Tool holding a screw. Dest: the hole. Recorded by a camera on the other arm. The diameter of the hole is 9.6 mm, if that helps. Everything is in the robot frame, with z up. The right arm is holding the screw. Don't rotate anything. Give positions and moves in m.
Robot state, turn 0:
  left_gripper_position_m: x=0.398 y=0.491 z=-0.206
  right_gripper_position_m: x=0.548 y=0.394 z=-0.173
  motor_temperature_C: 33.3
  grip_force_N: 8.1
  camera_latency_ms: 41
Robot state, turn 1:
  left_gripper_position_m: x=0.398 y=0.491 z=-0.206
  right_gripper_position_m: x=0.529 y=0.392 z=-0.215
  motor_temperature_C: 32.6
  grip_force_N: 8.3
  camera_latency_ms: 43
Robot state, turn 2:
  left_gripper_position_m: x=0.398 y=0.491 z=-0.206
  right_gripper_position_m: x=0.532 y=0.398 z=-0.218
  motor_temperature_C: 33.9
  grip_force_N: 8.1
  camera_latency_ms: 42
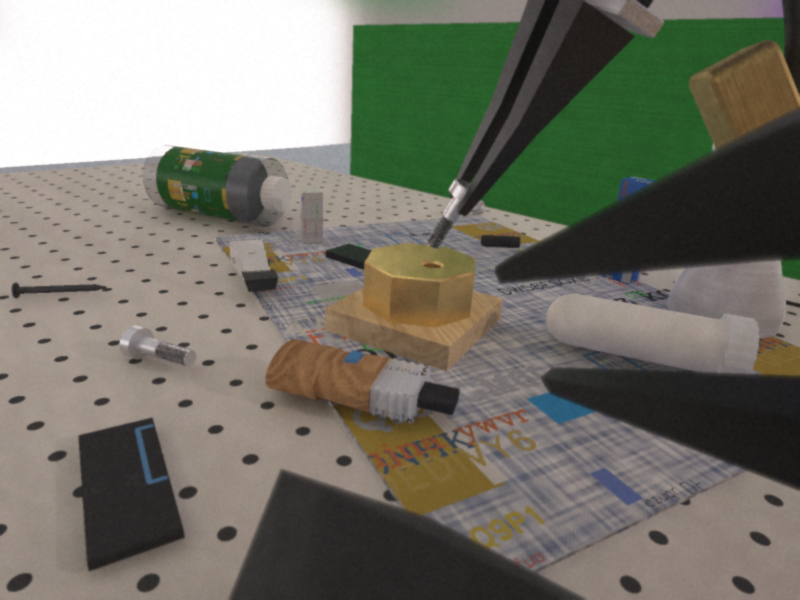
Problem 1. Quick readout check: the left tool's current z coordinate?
-0.206

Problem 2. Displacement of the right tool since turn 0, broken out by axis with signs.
x=-0.016 y=0.004 z=-0.045

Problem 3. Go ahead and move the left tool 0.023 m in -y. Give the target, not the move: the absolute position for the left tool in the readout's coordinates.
x=0.398 y=0.468 z=-0.206
